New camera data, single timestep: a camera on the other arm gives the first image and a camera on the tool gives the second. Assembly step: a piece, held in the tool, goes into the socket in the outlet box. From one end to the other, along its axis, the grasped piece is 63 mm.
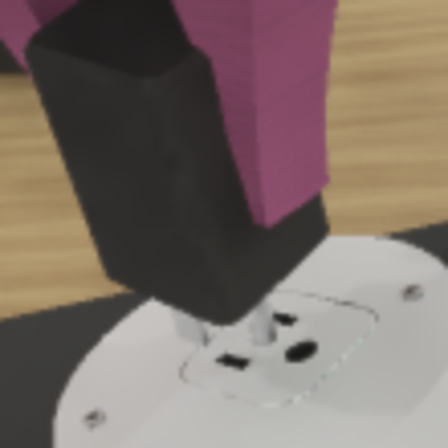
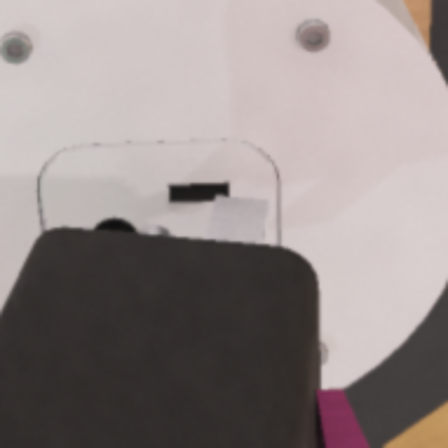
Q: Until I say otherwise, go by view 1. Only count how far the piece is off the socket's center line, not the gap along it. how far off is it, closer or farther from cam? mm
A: farther, 3.2 mm
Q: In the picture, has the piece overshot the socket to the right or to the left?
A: It has overshot to the left.
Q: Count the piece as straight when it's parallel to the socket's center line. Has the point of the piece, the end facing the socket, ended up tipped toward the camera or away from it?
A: Away from it
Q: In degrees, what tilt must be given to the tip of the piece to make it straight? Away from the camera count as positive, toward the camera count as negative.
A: -11°
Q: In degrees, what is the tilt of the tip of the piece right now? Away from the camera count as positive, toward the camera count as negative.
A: +11°
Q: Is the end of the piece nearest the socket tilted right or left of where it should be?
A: left
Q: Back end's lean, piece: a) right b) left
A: a
